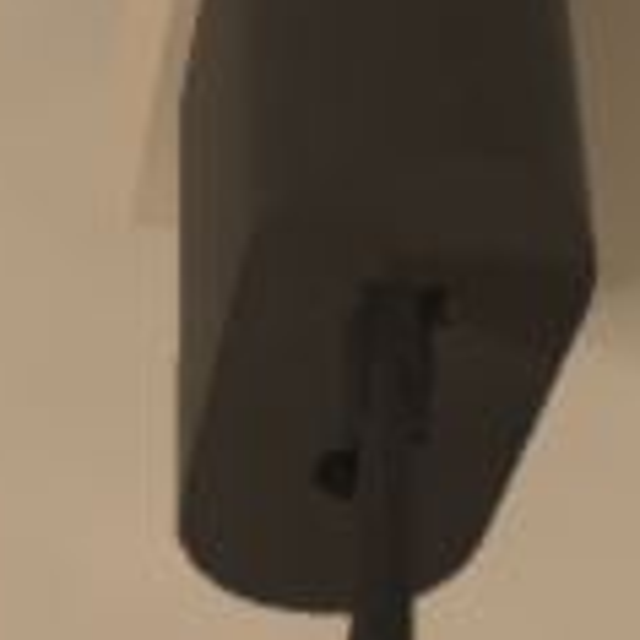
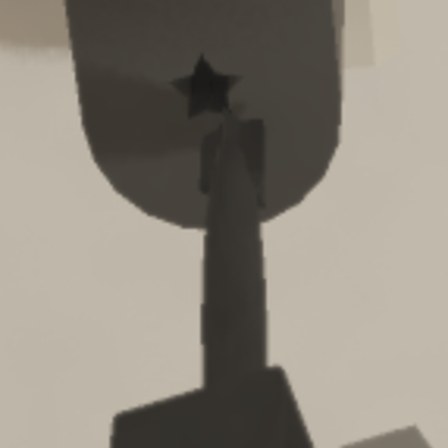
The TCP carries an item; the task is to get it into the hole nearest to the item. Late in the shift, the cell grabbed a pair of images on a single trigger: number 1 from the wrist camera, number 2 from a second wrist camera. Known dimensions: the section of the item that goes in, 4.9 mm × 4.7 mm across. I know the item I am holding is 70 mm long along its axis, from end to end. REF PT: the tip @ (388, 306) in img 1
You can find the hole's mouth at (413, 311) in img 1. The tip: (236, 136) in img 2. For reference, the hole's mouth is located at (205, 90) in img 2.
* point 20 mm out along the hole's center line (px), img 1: (430, 601)
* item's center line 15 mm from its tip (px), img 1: (384, 523)
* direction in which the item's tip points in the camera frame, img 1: [0.02, -0.88, 0.47]
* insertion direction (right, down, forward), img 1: [-0.03, -0.89, 0.46]
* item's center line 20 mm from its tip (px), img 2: (235, 267)
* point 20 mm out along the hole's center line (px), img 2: (181, 212)
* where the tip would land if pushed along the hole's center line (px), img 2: (238, 122)
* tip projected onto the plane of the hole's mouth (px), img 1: (386, 271)

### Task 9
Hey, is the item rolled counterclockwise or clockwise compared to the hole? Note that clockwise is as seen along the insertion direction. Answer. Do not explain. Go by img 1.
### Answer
counterclockwise

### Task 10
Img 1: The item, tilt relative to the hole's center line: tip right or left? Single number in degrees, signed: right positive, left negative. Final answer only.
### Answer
3

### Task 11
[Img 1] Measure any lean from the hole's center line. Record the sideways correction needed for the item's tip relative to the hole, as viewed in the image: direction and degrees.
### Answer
Left, 3°

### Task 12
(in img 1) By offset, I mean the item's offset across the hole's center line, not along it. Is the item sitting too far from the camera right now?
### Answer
No

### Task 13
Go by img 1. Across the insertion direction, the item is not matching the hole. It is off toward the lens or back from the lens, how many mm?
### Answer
Toward the lens, 3.3 mm.

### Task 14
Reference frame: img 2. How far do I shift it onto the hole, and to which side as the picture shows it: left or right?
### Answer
2.9 mm to the left

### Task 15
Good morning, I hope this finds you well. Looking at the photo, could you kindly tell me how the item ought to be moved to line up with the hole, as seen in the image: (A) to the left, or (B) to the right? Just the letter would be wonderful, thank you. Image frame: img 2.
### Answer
A
